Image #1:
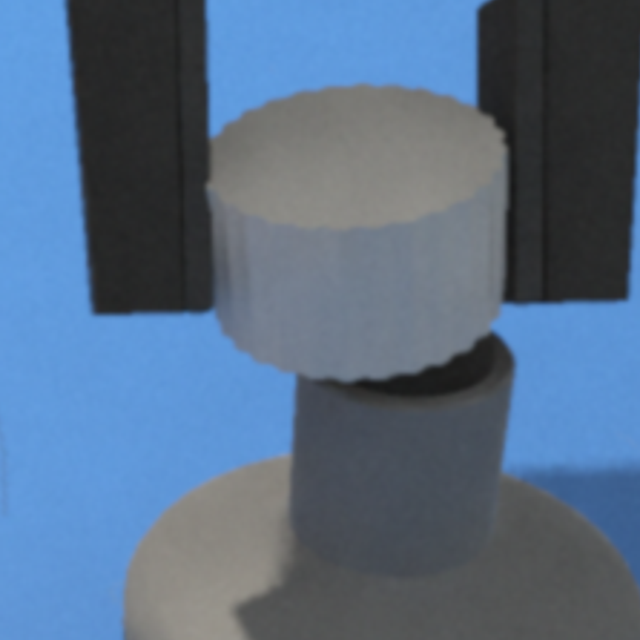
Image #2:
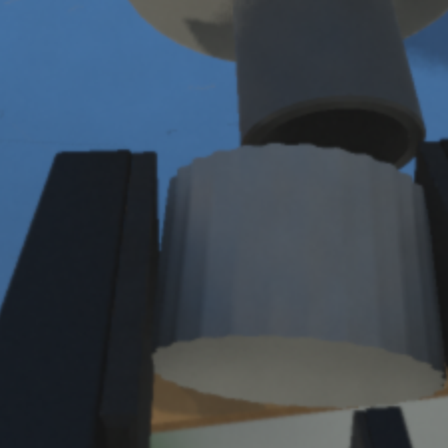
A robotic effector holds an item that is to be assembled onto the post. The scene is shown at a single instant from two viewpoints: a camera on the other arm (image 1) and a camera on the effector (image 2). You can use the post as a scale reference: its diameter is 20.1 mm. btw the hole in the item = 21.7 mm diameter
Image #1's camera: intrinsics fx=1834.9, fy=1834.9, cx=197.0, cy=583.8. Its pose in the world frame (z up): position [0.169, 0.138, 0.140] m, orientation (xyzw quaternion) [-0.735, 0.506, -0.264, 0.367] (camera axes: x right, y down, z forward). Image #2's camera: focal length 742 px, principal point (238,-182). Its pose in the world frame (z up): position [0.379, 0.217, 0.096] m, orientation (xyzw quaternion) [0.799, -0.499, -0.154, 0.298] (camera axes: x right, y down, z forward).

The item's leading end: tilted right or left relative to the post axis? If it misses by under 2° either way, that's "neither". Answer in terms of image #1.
Right

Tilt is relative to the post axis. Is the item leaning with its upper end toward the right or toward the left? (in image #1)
Its upper end is leaning toward the left.

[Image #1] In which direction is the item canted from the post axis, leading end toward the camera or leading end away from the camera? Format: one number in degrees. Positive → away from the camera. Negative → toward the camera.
5
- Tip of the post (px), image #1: (406,352)
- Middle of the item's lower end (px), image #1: (358,298)
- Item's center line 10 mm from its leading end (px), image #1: (354,199)
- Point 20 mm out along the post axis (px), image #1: (426,145)
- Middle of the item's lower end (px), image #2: (295,200)
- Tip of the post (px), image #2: (333,149)
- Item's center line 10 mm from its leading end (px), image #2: (294,315)
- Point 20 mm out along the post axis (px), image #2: (368,373)
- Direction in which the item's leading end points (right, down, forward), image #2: [0.06, -0.68, 0.73]
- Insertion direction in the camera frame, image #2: [-0.05, -0.63, 0.77]
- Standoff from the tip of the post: 5.4 mm
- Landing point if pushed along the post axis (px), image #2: (289,148)
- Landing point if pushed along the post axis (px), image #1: (354,351)
